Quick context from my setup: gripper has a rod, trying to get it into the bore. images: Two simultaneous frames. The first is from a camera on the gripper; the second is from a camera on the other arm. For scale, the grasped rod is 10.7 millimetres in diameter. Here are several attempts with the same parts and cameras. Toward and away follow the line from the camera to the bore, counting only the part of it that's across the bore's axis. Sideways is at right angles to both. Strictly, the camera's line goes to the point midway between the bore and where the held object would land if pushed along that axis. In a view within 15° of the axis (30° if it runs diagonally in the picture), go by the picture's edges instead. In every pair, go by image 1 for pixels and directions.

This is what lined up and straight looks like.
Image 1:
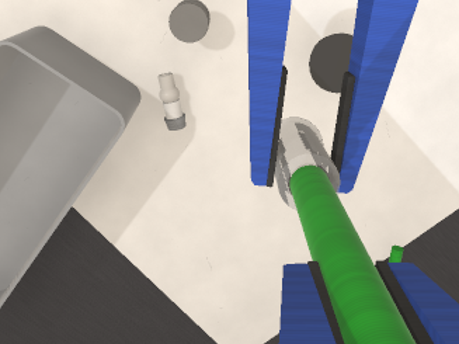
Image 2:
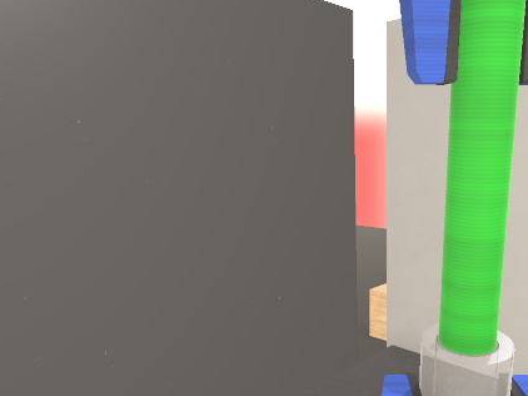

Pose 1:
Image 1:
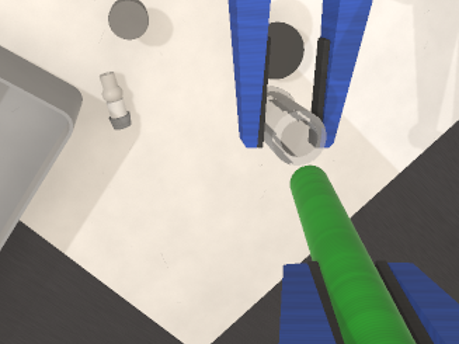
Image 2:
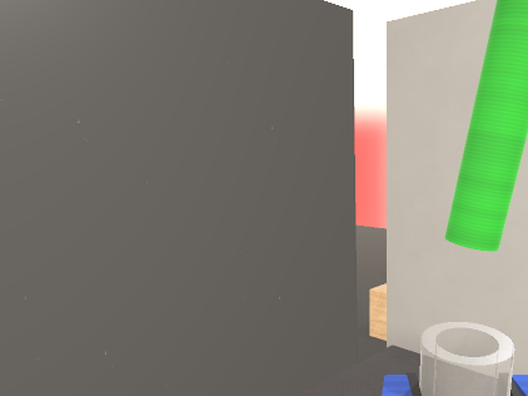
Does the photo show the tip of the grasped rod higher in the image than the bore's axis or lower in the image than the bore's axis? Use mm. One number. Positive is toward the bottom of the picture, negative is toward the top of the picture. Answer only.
8.1
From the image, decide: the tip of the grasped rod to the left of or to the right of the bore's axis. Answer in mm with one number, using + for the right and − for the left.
-2.2

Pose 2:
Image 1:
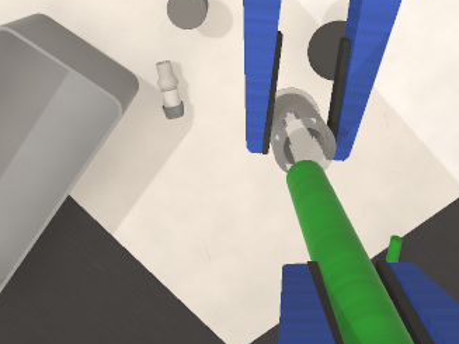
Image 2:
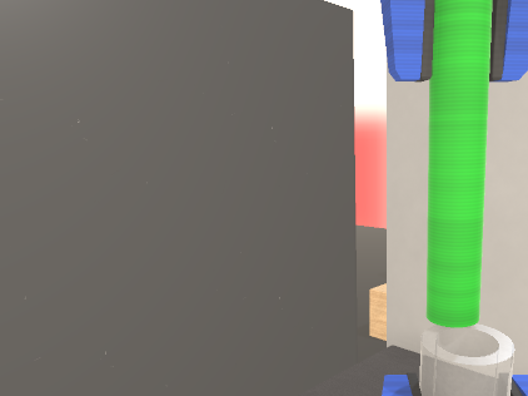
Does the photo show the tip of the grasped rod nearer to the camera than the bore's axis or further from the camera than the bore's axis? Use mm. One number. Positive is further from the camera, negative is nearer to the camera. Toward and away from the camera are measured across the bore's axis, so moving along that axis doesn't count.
7.6

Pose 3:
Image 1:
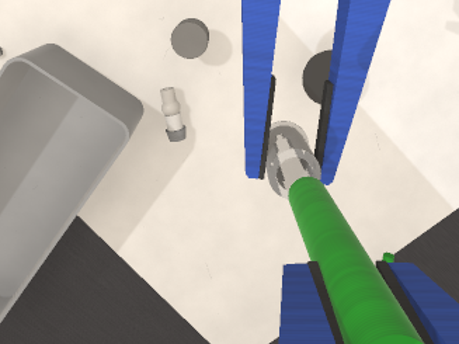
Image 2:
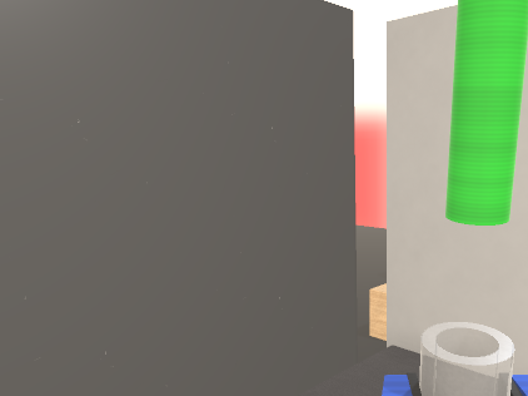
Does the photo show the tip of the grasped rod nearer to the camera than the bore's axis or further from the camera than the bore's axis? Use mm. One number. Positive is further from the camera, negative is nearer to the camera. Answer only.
-1.6
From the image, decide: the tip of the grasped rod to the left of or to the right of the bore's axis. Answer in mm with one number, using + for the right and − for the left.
1.1

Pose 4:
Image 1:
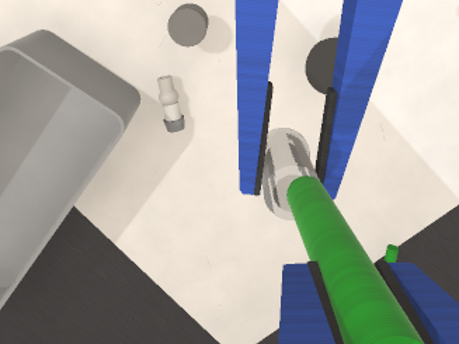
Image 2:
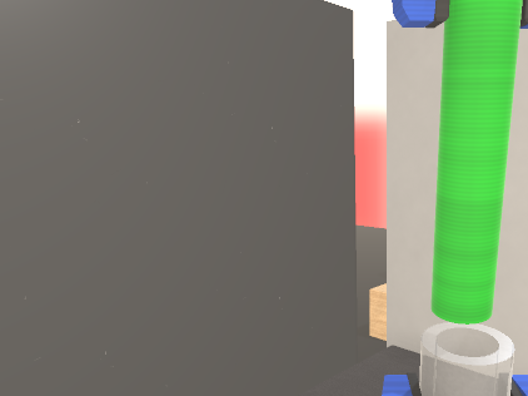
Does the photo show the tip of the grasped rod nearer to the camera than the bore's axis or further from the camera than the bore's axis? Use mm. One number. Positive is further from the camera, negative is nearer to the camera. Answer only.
-2.0
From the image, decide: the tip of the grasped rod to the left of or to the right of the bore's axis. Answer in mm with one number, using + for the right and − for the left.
3.4

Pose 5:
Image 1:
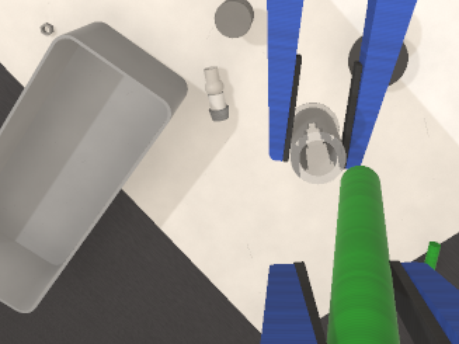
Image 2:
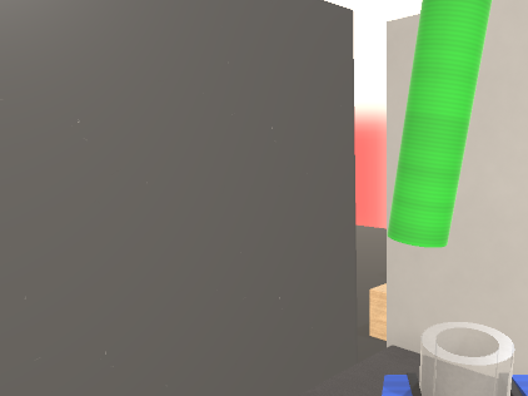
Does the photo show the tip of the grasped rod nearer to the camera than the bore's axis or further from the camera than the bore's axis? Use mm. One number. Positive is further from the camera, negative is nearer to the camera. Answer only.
3.5
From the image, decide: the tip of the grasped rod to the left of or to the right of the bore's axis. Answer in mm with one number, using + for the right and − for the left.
9.5
